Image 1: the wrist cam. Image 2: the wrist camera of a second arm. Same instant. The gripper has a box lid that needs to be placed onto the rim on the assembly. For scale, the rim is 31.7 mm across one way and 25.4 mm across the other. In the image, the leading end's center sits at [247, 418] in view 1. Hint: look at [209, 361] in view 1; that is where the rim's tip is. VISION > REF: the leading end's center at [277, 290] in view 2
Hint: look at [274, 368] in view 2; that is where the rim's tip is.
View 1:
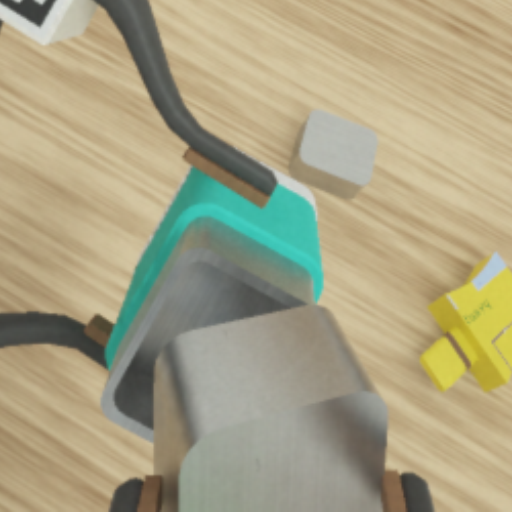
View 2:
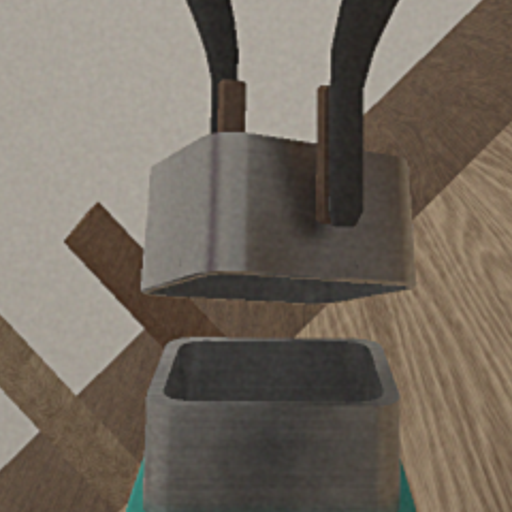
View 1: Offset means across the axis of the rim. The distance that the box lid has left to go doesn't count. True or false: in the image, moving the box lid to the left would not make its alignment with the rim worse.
True

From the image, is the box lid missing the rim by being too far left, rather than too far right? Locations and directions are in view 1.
No

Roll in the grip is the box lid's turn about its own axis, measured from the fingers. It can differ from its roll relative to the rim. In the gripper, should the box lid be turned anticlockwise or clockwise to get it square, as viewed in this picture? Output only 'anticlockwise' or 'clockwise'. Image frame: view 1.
anticlockwise

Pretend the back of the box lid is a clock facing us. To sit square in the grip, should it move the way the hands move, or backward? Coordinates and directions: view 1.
It should move backward, 2°.

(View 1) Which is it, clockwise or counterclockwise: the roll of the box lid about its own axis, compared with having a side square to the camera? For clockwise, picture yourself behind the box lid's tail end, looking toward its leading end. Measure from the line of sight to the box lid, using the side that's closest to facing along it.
clockwise

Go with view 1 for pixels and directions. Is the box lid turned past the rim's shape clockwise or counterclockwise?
counterclockwise

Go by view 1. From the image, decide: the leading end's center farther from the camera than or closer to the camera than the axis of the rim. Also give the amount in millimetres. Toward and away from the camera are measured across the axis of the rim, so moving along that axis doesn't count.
farther, 3.3 mm

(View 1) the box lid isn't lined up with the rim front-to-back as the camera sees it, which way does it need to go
forward, toward the camera

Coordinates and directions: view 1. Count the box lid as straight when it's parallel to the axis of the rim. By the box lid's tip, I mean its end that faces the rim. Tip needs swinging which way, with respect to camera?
Away from the camera.

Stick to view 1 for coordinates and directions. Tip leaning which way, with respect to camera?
Toward the camera.

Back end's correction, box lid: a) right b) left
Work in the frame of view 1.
b

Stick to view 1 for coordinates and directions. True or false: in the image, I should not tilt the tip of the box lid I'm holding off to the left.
True
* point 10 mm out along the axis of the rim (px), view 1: [203, 401]
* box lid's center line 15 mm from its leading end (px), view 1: [278, 505]
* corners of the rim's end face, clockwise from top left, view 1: [189, 239], [325, 313], [228, 484], [91, 411]
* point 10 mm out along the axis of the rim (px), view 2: [275, 290]
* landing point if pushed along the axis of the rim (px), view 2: [276, 349]
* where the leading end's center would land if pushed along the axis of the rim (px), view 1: [248, 385]
